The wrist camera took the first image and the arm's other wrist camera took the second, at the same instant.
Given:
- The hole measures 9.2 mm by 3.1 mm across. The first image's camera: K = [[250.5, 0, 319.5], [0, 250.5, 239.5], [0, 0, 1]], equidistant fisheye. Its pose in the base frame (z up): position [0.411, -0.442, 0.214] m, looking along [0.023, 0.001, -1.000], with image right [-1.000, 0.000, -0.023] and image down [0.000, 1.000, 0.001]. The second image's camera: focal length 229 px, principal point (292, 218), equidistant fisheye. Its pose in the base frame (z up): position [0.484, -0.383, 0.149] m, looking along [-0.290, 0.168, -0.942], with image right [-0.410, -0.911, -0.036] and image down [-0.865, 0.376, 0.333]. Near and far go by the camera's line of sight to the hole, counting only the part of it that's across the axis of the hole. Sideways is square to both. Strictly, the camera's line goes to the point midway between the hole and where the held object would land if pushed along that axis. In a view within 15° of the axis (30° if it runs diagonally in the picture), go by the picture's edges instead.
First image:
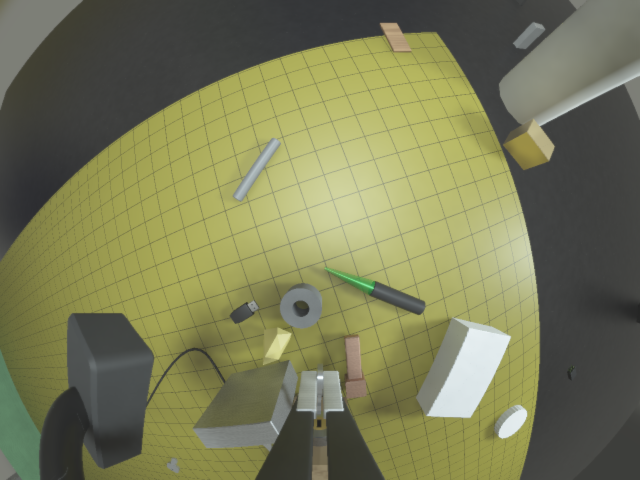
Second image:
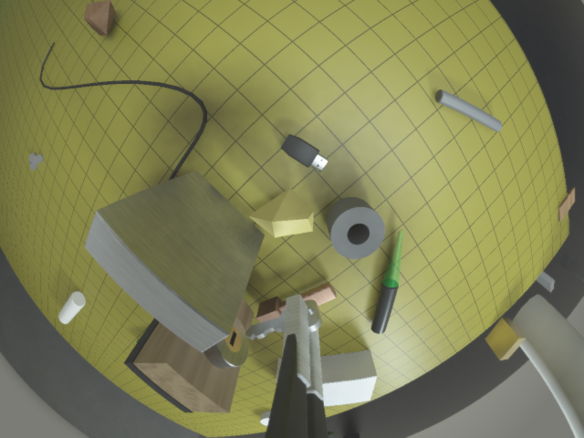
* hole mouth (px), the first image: (319, 423)
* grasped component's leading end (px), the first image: (318, 414)
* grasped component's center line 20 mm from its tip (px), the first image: (319, 390)
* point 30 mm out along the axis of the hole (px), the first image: (319, 390)
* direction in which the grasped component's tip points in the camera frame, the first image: [-0.03, 1.00, -0.09]
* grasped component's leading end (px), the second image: (246, 334)
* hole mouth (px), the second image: (233, 338)
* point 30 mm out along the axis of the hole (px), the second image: (287, 326)
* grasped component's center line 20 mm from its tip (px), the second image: (283, 323)
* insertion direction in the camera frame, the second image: [-0.91, 0.38, 0.17]
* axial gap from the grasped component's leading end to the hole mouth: 8.2 mm
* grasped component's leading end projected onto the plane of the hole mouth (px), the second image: (233, 337)
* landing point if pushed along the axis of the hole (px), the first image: (318, 422)
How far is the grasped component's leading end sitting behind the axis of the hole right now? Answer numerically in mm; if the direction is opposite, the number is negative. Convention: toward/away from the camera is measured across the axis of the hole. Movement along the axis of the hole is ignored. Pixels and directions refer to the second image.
0.3
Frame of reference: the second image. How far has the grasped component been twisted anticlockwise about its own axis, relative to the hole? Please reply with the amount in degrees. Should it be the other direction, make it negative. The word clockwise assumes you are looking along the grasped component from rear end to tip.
1
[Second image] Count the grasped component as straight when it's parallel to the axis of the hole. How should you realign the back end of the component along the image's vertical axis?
Tilt it down
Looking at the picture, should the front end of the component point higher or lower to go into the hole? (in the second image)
higher
